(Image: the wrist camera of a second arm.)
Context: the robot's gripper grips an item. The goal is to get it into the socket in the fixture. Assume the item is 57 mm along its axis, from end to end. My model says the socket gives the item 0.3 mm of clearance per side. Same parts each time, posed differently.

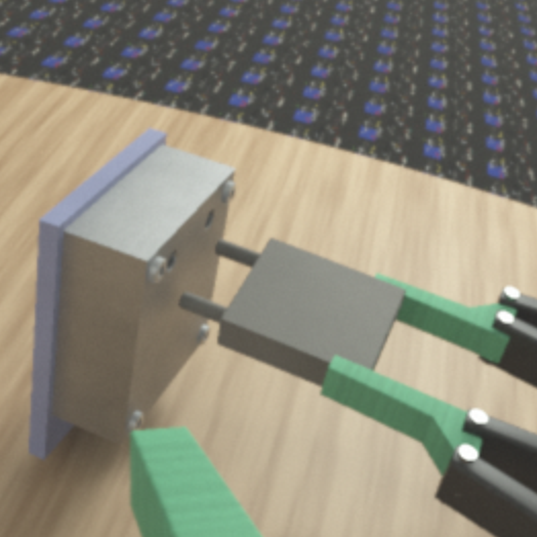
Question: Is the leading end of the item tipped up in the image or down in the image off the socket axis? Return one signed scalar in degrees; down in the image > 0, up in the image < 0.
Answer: 0
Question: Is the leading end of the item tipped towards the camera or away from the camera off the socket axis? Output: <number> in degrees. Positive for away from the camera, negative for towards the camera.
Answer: -1
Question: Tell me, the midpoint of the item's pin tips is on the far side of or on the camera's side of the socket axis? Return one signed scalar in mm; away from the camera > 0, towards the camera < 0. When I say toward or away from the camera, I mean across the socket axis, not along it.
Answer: 13
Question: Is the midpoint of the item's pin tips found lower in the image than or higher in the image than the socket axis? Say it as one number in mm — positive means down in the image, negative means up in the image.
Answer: 8
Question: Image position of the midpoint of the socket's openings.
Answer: x=191, y=239
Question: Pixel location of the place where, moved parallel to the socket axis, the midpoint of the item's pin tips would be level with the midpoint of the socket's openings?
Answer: x=194, y=269

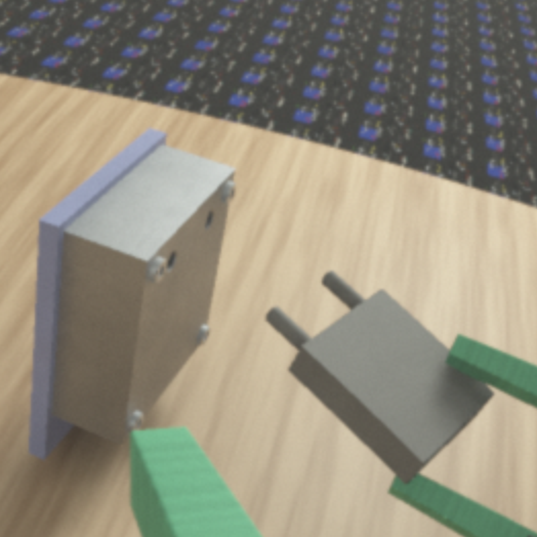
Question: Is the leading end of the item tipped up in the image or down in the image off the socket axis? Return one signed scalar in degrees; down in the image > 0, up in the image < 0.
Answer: -20
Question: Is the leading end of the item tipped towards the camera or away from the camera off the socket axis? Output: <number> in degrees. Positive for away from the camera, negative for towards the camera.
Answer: 7
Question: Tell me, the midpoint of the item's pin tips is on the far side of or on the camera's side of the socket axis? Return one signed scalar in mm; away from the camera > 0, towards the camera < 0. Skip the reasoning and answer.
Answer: 4
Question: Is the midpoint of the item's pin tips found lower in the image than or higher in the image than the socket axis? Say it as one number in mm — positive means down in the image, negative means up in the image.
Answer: 4
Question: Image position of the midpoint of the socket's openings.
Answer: x=191, y=239
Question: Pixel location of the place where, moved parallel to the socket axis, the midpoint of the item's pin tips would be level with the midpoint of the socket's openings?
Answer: x=191, y=252

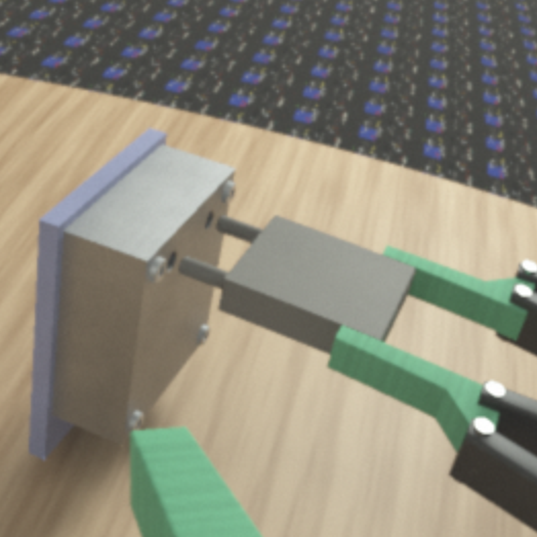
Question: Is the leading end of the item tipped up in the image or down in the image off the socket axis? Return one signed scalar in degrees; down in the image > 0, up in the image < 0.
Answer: 0
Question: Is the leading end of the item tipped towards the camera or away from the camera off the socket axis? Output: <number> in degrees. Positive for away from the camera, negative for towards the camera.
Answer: 0
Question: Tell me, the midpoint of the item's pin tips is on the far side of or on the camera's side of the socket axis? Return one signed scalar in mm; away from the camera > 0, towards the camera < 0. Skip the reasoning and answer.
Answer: 0
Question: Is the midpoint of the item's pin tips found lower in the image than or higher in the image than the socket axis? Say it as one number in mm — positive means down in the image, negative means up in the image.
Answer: 0
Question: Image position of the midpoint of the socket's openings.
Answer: x=191, y=239
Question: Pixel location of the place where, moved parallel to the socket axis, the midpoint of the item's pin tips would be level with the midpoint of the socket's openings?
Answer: x=191, y=239

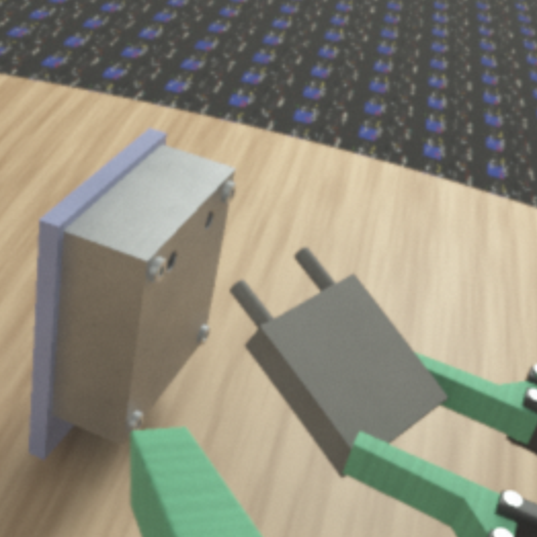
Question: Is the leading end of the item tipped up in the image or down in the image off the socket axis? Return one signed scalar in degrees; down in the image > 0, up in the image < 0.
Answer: -31
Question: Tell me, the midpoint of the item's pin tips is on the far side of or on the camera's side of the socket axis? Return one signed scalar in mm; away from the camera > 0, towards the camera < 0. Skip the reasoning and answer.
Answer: 0
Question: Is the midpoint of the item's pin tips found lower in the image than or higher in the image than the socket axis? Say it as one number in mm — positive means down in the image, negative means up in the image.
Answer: 0
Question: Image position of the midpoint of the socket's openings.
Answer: x=191, y=239
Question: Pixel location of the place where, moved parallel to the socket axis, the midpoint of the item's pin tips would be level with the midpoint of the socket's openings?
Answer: x=191, y=238
